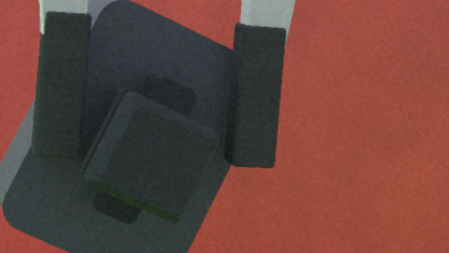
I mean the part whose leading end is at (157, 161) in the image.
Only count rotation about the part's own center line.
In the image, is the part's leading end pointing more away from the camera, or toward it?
toward
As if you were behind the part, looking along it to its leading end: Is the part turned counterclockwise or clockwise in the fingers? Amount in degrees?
22° counterclockwise
